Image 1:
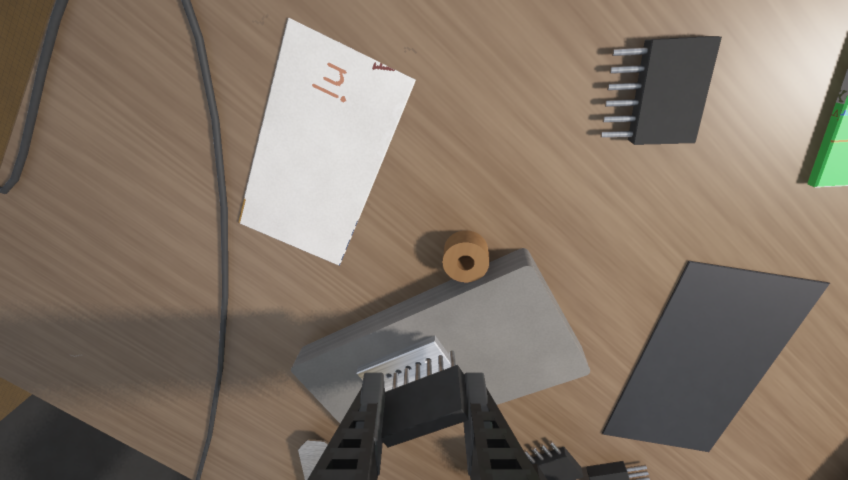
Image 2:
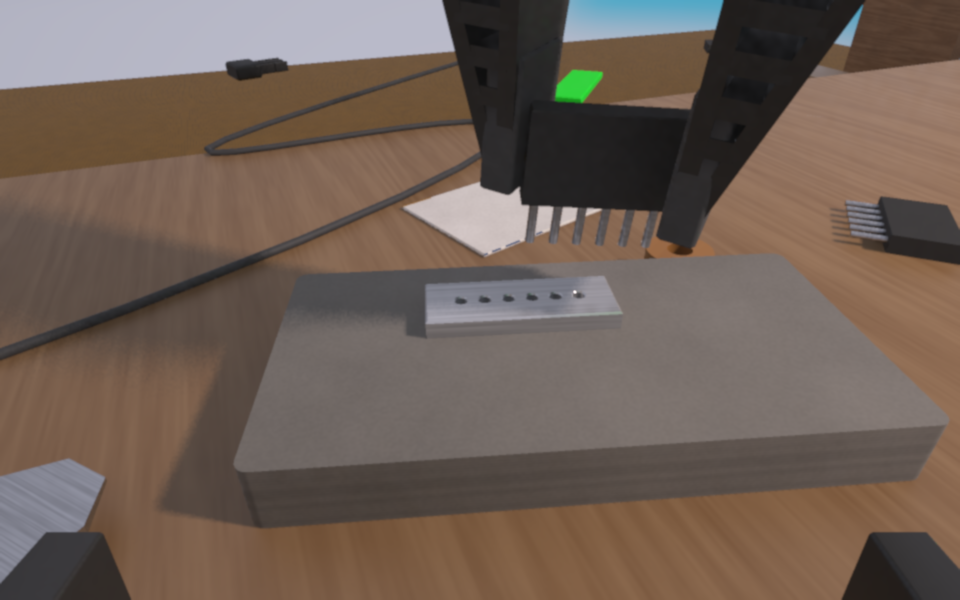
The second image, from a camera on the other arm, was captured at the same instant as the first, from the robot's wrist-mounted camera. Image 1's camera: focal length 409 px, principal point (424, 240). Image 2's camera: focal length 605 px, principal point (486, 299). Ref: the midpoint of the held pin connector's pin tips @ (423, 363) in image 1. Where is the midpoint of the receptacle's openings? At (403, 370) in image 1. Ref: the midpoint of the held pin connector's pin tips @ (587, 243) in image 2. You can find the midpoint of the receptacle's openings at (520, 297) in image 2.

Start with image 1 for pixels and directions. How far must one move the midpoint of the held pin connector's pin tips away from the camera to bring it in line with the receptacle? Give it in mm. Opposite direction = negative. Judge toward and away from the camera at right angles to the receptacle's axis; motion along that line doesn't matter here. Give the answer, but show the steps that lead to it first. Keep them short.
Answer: Image 1: leading end at (423, 363), receptacle at (403, 370)
Image 2: leading end at (587, 243), receptacle at (520, 297)
Let g be the gap along the axis, d the offset away from image 1's camera, and s the offset to the right in image 1
s ≈ 7.8 mm
In image 1 it looks -4.0 mm out along the axis: 0.72 g + 0.7 d - 0.02 s = -4.0
In image 2 it looks 12.3 mm out along the axis: 0.84 g - 0.47 d - 0.27 s = 12.3
Solving: g = 8.9 mm, d = -14.7 mm
So: 14.7
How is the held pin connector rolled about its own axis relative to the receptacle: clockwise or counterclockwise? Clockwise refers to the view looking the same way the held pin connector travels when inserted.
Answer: Clockwise
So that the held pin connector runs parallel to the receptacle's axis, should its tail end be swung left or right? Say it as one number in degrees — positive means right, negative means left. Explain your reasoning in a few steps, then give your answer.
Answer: Leading end at (423, 363)
20 mm back along its center line: (423, 406)
If it were straight, that would be at (418, 404)
The difference has a component of 5.6 px right
At about 2.82 px/mm, that's 5.6 / 2.82 = 2.0 mm
Its tail end leans asin(2.0 / 20) = 6° that way, so its leading end points left
So: -6
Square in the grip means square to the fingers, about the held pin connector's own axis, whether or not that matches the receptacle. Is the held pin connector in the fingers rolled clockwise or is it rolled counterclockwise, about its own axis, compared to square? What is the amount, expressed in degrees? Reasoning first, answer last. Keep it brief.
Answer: Across its leading end, its midline runs from (394, 374) to (453, 351)
Square in the fingers, that would run from (389, 363) to (457, 363)
So it's rolled about 28° counterclockwise
So: Counterclockwise, 28°
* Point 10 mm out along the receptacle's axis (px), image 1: (399, 388)
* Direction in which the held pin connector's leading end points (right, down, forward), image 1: [0.00, -0.49, 0.87]
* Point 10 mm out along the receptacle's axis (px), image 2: (521, 256)
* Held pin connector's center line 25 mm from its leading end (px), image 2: (609, 132)
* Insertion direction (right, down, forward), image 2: [0.00, 0.84, 0.54]
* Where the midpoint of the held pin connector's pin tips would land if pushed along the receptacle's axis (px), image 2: (584, 278)
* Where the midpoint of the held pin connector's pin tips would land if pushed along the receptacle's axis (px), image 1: (425, 347)
